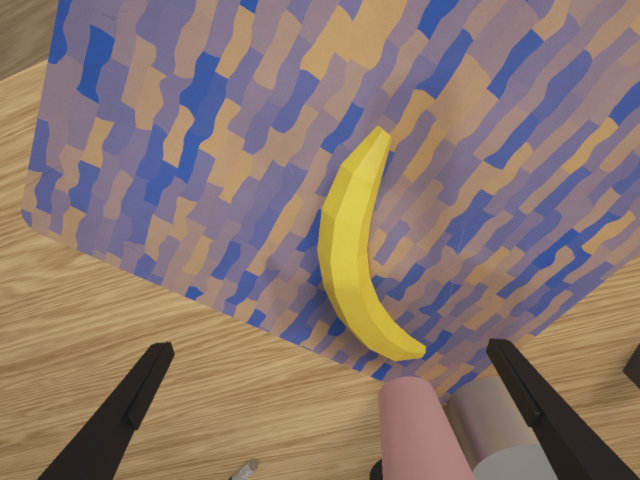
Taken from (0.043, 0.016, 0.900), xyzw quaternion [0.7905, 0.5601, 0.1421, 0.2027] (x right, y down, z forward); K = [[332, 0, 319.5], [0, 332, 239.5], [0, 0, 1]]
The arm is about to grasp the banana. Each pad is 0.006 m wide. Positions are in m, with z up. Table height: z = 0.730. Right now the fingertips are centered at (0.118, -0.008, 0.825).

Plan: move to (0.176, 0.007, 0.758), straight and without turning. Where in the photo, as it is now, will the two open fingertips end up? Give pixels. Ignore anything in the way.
(297, 320) and (472, 318)

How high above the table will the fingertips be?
0.028 m

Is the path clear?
Yes
